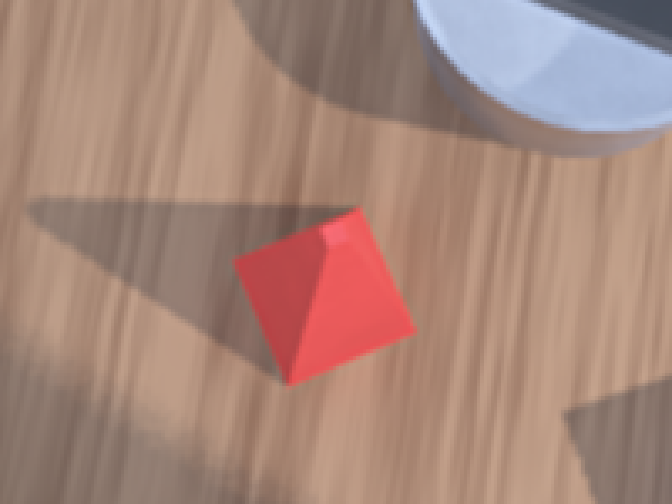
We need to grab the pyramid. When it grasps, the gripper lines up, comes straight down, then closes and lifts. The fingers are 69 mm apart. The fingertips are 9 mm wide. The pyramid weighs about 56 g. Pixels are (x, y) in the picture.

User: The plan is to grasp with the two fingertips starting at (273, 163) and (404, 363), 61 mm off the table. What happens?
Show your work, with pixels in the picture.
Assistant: Way in: clear.
The fingers overlap it by 23 mm from their tips.
Width at the pads: 17 mm
Once gripped, the pads press on it about 15° from head-on.
Weight: about 56 g
Center of mass: (326, 280), 1 mm horizontally from the middle of where it's gripped
The pads can hold that.
Answer: It's held firmly, and lifts cleanly.
